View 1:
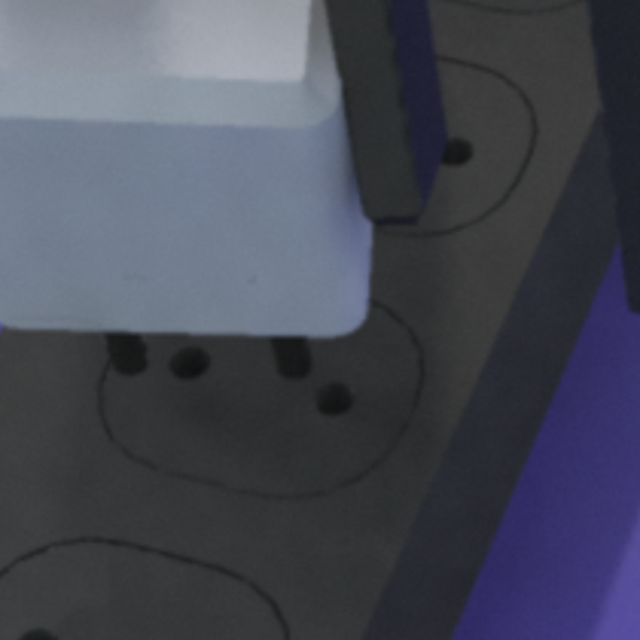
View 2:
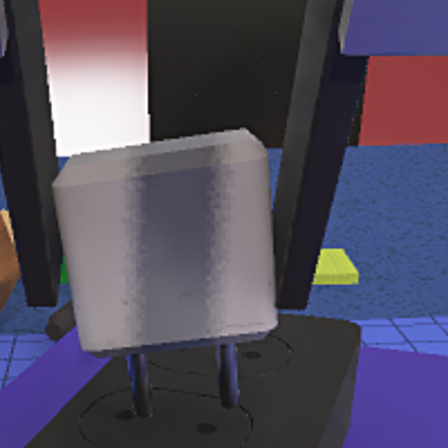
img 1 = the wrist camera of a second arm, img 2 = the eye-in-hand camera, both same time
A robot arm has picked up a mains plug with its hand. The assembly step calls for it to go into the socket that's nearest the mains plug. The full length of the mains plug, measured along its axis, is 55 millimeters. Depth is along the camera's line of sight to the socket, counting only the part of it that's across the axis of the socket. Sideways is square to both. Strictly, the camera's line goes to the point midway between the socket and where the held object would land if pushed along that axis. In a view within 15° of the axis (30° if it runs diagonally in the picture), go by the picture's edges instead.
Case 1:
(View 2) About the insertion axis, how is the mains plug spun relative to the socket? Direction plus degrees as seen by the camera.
CCW 19°
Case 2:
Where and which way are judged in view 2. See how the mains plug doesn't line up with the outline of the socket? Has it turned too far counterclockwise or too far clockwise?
counterclockwise
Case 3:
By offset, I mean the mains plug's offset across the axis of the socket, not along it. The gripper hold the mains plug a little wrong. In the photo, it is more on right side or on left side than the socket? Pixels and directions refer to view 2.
Right side
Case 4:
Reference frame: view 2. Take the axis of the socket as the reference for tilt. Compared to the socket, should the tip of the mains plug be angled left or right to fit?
Left.
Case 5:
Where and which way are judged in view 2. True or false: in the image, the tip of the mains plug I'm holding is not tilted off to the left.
True
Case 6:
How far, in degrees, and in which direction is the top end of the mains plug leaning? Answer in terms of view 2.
6° to the left
